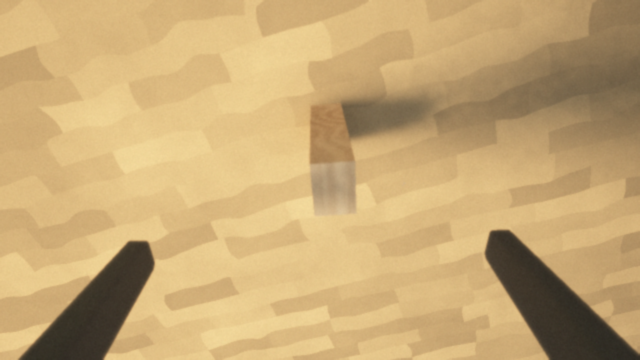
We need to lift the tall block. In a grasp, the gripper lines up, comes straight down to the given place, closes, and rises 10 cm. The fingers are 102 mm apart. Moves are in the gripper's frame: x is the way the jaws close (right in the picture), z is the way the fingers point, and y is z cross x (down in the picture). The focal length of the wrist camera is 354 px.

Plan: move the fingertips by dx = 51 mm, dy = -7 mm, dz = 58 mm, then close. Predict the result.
A finger hits the tall block on the way in.

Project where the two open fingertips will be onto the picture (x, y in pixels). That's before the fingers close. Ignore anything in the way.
(317, 152) and (548, 145)

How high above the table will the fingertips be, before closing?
37 mm
